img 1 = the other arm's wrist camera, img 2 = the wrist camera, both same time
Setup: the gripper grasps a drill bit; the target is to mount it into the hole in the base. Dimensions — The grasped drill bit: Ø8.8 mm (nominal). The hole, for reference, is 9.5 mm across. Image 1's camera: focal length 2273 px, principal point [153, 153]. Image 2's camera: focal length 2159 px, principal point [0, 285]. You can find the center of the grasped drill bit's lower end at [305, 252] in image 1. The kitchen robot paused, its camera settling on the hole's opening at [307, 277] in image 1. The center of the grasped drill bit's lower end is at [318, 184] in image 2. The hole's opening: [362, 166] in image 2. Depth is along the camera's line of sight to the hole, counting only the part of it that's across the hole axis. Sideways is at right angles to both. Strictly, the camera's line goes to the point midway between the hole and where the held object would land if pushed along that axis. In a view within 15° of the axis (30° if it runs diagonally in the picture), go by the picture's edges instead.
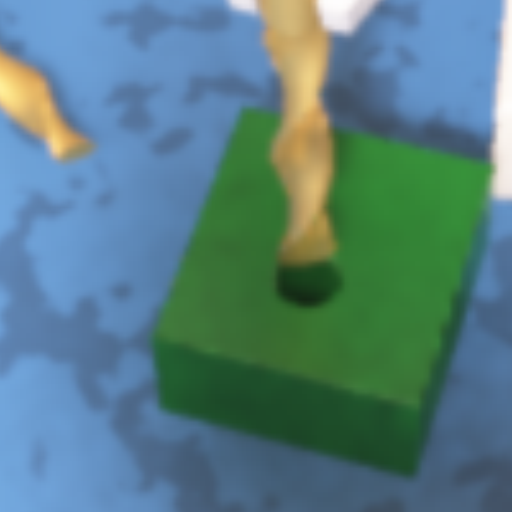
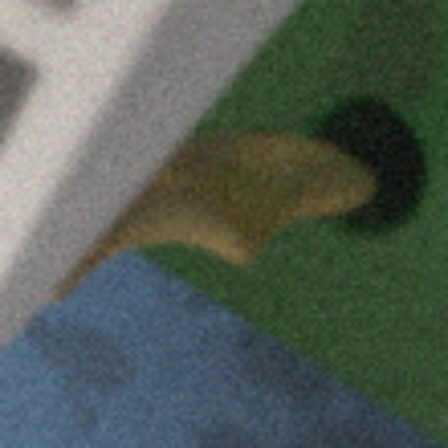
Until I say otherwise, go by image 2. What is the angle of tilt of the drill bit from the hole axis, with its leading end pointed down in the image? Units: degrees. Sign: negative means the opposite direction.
8
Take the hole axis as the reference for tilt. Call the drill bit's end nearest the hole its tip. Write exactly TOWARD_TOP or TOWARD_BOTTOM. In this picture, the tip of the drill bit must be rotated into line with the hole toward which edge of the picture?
TOWARD_TOP
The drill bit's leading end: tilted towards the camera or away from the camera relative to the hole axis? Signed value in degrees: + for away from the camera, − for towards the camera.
4
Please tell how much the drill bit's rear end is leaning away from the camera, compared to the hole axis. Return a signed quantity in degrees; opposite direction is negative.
-4
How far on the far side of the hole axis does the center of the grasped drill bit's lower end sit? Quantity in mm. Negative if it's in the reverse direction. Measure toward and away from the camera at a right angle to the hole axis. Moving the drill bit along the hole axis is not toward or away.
0.1
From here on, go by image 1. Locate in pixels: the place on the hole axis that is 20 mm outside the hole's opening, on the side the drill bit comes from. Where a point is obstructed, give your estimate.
[306, 200]
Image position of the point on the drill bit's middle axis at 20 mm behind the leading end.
[301, 157]
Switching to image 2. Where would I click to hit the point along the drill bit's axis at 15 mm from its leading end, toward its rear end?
[211, 200]
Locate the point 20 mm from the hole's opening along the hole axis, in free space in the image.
[225, 230]
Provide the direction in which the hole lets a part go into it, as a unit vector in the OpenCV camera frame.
[0.57, -0.25, 0.78]
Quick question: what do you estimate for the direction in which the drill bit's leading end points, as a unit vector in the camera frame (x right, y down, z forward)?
[0.58, -0.11, 0.81]
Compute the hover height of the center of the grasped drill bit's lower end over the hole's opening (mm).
6.5
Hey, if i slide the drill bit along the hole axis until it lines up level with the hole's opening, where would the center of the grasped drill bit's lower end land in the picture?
[360, 165]
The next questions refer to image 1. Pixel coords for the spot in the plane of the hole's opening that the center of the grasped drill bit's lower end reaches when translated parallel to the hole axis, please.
[306, 277]
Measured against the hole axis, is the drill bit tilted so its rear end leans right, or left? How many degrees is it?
1° left
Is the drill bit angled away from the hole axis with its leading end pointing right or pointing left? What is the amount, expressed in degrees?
1° right
